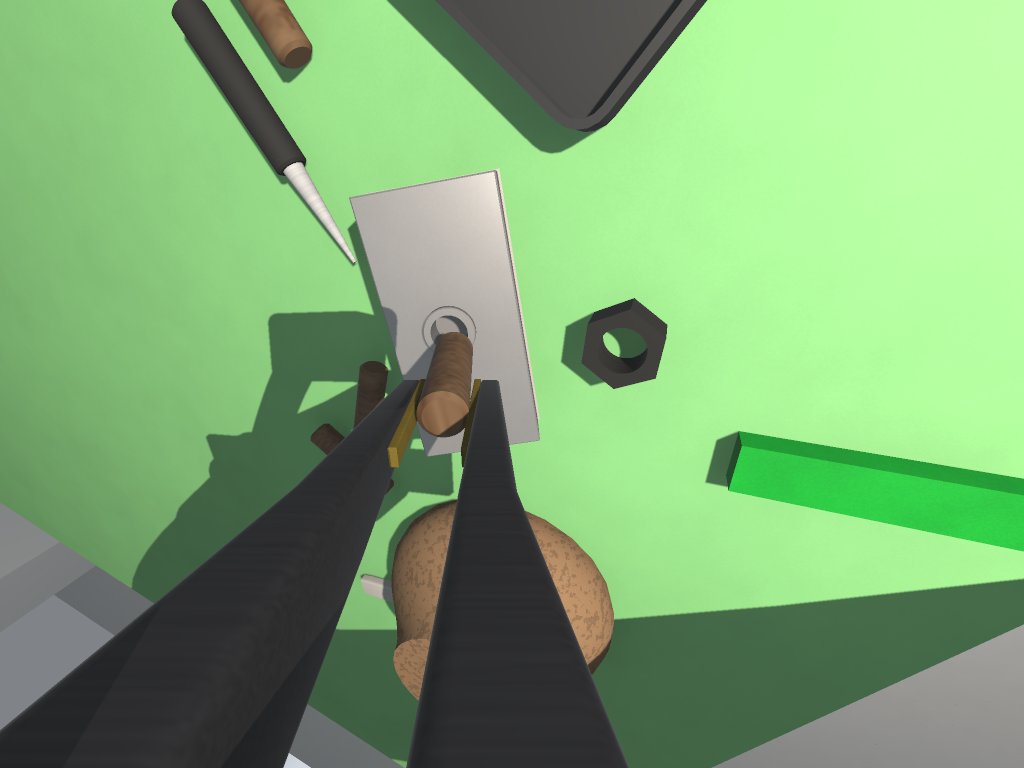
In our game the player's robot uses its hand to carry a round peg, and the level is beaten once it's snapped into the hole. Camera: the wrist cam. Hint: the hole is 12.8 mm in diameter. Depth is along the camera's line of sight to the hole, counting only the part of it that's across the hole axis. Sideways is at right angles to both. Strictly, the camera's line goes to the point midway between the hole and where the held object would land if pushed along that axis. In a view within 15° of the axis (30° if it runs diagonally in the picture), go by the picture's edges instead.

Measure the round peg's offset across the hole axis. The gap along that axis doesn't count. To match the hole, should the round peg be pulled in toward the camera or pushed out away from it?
Pulled in
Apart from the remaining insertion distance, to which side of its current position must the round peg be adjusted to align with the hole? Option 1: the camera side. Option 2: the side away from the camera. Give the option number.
1
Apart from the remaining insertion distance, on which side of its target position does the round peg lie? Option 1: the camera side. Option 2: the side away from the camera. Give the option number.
2
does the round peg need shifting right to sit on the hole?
no
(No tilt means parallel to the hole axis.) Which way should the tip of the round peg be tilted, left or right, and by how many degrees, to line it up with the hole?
Right, 3 degrees
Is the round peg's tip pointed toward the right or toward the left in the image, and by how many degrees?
Toward the left, 3°
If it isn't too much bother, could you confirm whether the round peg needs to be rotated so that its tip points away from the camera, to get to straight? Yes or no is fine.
No
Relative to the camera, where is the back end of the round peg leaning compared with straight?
Toward the camera
